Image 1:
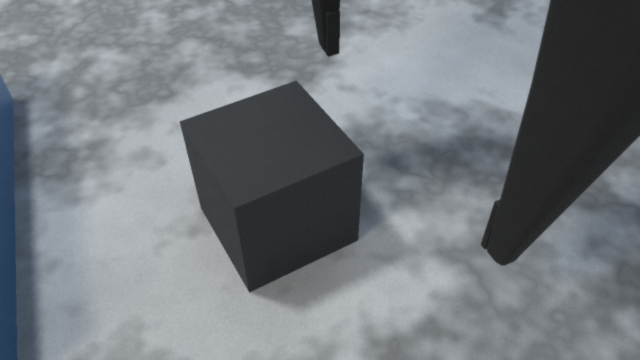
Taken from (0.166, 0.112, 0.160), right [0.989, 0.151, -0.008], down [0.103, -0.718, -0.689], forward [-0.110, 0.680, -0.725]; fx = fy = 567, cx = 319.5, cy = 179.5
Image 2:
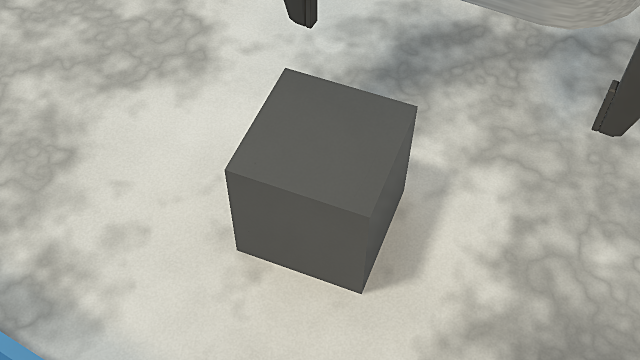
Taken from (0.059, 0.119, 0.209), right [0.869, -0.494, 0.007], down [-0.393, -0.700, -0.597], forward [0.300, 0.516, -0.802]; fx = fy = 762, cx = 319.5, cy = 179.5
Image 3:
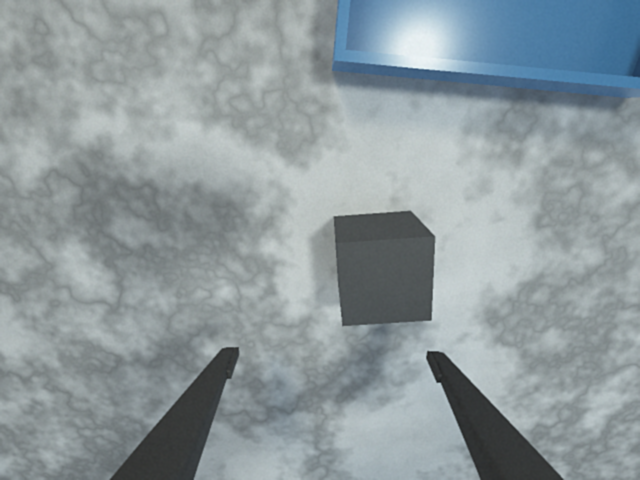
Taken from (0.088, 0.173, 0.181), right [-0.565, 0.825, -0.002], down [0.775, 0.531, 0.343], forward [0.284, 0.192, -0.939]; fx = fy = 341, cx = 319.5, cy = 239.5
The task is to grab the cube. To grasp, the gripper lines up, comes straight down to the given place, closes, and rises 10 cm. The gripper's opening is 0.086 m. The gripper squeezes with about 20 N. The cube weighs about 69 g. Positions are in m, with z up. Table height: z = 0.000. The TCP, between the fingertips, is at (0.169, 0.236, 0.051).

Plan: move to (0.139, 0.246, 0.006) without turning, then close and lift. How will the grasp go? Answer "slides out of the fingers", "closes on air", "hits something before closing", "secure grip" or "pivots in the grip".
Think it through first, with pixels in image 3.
Open fingertips: (299, 271) and (451, 275)
Their height above the table: 0.006 m
Way in: clear.
The fingers overlap it by 0.036 m from their tips.
Width at the pads: 0.042 m
Once gripped, the pads press on it about 5° from head-on.
Weight: about 69 g
Center of mass: (378, 264), 0.012 m horizontally from the middle of where it's gripped
The pads can hold that.
Answer: secure grip

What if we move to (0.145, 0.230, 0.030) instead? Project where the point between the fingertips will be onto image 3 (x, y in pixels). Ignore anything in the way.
(349, 286)

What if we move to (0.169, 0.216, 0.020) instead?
(300, 297)
